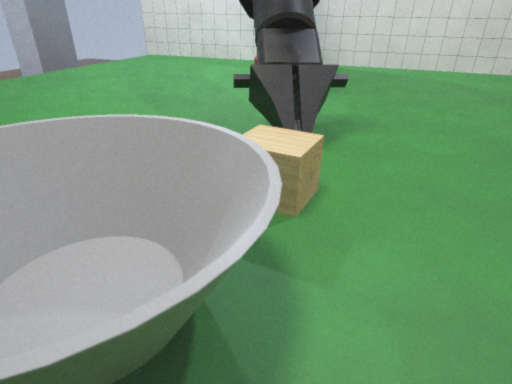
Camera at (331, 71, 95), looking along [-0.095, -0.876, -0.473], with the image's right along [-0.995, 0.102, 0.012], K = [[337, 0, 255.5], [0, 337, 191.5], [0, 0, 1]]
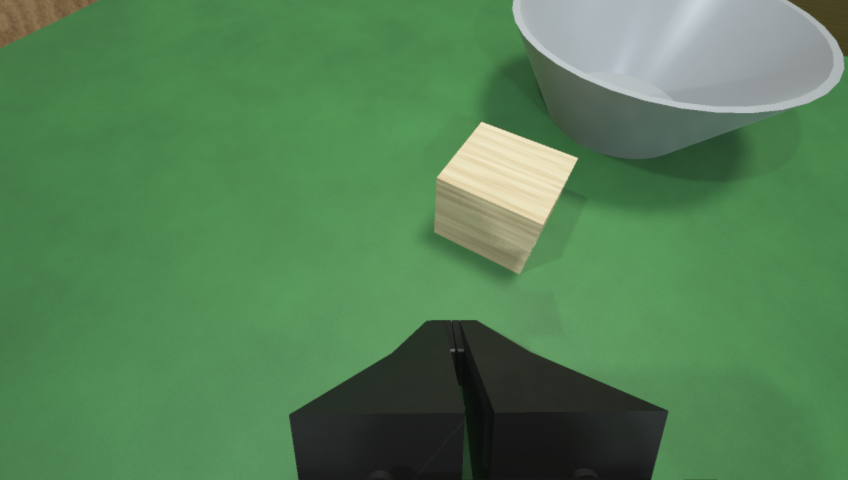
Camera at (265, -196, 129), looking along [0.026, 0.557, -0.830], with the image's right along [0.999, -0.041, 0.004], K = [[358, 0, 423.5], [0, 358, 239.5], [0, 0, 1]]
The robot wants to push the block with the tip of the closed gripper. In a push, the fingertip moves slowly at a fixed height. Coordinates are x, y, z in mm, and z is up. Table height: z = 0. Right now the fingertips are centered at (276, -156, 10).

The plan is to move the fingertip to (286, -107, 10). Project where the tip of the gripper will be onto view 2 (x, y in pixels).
(463, 218)

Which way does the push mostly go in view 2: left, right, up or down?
up

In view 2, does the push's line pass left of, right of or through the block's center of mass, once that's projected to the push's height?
Left of it

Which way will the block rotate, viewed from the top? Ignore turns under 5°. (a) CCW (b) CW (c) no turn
b

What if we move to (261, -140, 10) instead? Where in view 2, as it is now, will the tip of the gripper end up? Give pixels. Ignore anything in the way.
(403, 294)
